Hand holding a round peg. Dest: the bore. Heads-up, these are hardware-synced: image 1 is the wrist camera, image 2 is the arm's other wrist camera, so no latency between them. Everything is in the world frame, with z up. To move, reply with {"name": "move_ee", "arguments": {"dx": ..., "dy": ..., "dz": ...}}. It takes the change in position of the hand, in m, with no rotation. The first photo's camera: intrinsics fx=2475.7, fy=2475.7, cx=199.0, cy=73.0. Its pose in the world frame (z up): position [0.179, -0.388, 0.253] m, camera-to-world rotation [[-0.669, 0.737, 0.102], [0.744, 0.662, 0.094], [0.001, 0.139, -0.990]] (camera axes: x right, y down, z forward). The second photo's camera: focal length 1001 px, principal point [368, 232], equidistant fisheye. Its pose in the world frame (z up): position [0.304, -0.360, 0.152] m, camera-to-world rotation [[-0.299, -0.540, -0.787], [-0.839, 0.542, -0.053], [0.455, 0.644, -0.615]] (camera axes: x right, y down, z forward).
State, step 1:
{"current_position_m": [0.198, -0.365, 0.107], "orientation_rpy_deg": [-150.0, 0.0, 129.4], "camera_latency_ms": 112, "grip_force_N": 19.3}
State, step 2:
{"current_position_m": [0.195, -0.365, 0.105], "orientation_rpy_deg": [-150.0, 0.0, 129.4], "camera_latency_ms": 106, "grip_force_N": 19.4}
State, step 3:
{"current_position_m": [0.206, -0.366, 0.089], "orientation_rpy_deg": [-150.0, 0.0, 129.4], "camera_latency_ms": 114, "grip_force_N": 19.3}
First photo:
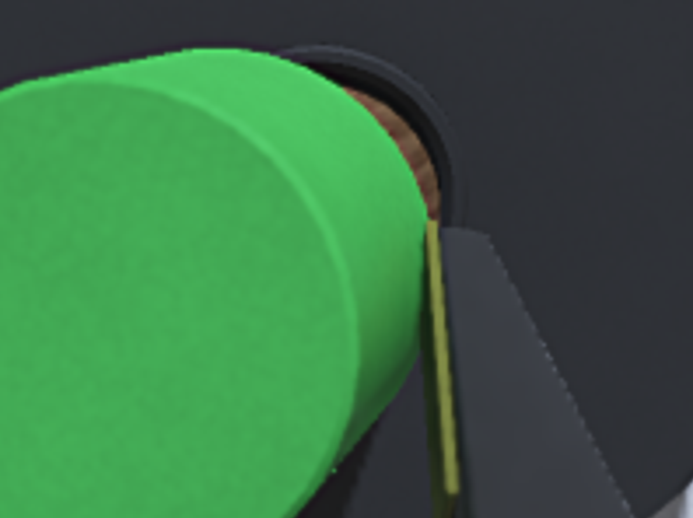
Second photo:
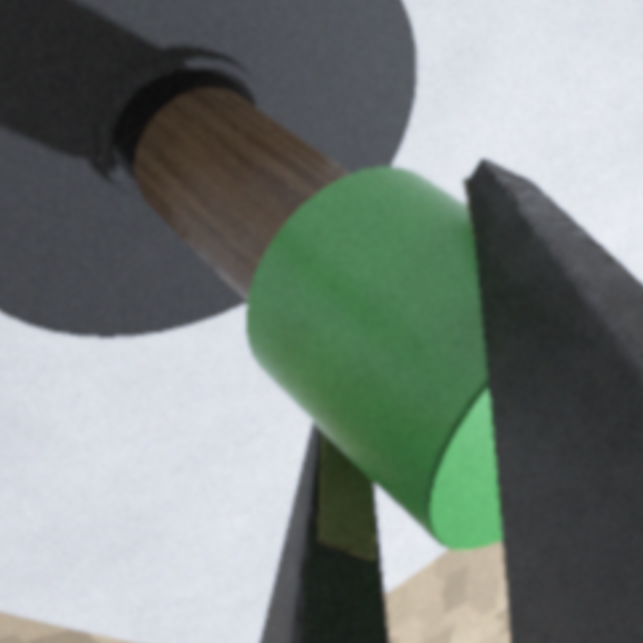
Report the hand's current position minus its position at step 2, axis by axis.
[0.011, -0.001, -0.016]

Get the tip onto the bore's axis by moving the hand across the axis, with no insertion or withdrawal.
{"name": "move_ee", "arguments": {"dx": 0.000, "dy": 0.000, "dz": 0.000}}

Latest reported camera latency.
114 ms
